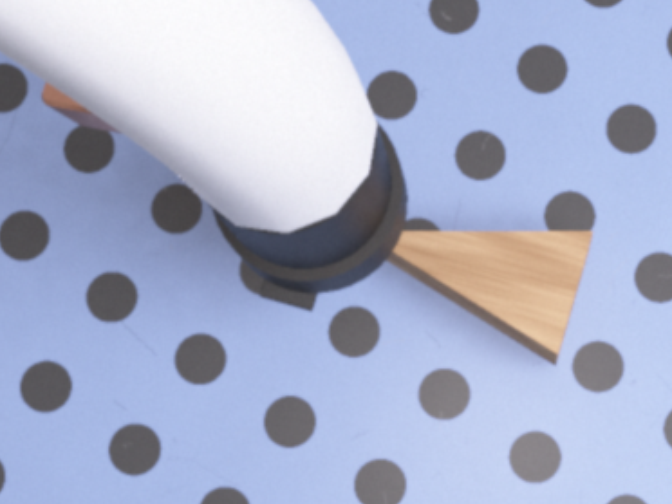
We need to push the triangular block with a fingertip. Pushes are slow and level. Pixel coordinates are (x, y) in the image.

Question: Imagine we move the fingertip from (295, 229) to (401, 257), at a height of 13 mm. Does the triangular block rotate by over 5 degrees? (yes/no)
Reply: no
